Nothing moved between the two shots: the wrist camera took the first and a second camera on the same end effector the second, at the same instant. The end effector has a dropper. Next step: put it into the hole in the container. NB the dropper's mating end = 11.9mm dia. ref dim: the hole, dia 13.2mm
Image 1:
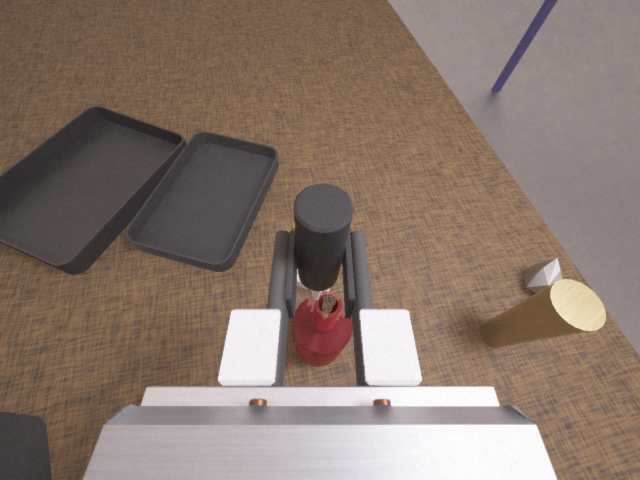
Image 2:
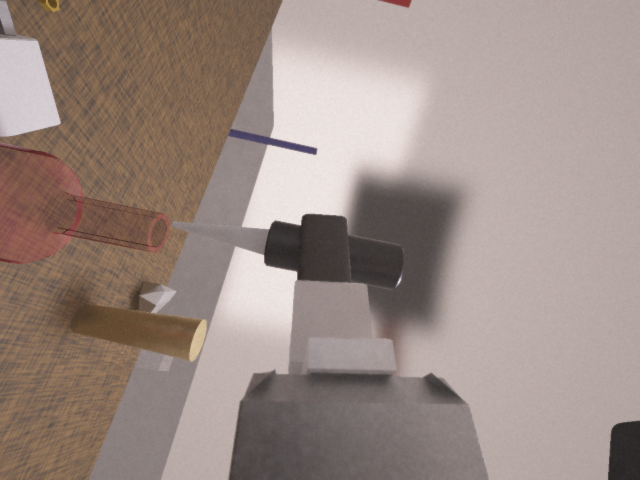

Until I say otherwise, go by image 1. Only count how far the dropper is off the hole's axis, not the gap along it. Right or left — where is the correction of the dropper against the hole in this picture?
Right
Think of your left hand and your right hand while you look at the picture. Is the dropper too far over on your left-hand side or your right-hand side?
It's too far over on the left-hand side.
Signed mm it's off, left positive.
8.2 mm
